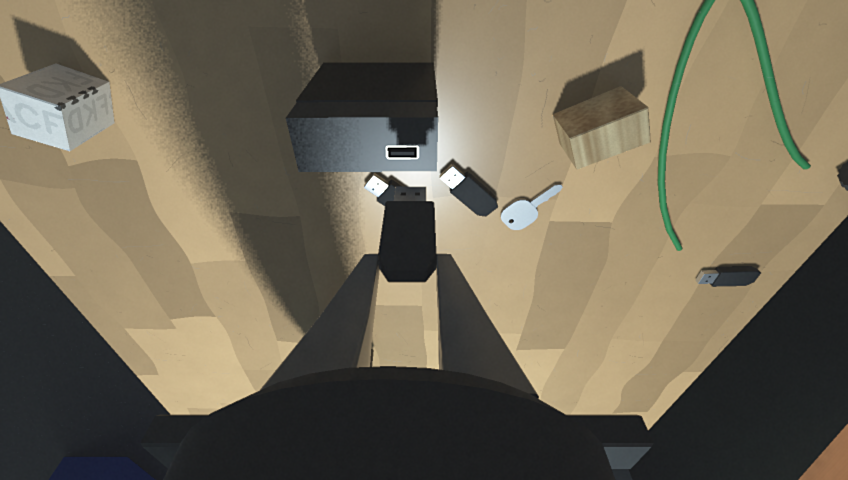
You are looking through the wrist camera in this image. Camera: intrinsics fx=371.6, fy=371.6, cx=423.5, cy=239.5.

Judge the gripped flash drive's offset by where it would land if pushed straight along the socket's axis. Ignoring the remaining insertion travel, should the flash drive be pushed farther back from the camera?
No.
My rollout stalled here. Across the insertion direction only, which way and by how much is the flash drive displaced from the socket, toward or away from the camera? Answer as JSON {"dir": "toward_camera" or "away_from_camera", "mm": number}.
{"dir": "away_from_camera", "mm": 6}
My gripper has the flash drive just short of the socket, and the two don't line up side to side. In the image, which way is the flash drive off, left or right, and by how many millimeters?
Right, 4 mm
